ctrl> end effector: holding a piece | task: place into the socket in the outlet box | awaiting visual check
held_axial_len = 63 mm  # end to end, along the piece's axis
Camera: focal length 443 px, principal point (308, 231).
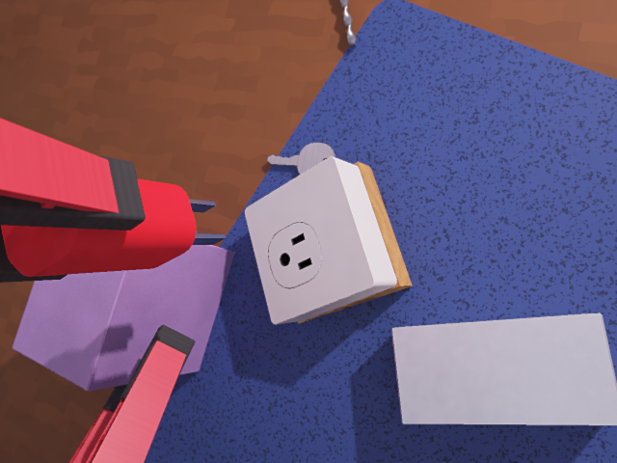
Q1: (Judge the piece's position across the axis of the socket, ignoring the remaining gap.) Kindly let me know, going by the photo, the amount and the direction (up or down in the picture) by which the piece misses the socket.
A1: Up, 8.1 mm
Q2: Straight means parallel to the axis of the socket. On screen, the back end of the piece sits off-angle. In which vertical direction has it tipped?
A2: Down
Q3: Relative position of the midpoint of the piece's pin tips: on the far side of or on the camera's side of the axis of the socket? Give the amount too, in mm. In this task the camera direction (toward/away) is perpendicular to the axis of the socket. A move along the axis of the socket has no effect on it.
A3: 7.9 mm to the camera's side
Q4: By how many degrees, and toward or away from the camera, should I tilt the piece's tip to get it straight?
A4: 8 degrees, toward the camera.
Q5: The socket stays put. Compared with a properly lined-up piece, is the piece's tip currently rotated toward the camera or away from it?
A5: The tip is rotated 8° away from the camera.
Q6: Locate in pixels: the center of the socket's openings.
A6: (293, 255)
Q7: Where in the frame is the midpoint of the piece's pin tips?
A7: (204, 228)
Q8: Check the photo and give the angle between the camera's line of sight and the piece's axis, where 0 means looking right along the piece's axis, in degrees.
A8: 42
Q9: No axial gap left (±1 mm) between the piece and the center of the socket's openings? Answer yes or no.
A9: no
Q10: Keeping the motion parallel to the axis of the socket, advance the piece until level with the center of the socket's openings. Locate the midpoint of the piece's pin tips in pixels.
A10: (307, 239)
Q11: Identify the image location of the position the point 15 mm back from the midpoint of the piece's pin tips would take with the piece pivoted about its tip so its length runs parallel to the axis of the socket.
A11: (170, 225)
